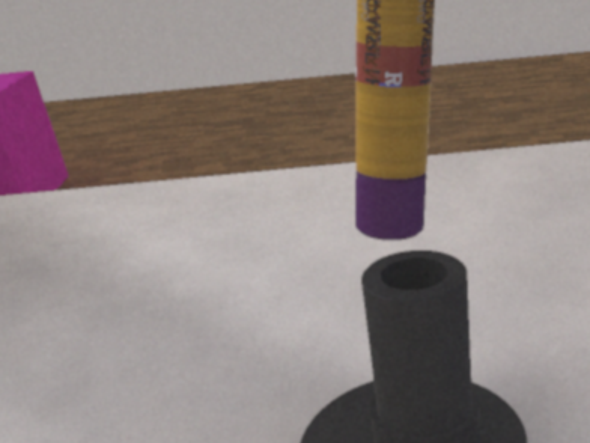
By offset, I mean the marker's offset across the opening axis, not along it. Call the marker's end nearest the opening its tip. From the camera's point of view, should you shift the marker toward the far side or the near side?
The far side
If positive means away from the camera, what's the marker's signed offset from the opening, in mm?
-1.5 mm
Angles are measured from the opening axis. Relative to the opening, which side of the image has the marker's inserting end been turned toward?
Left
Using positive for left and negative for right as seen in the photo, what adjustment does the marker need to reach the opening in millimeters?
-5.0 mm
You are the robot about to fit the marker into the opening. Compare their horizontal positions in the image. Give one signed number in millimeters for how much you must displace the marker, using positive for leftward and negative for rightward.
-5.0 mm
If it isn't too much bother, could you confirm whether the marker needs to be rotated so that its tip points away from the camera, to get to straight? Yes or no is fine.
Yes
